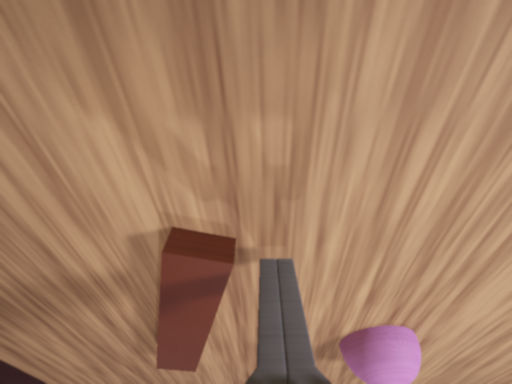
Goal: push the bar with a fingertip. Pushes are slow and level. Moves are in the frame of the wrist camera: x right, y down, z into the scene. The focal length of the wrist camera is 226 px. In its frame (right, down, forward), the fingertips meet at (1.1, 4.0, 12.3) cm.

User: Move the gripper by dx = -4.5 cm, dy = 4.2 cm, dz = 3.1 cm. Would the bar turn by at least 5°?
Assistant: Yes
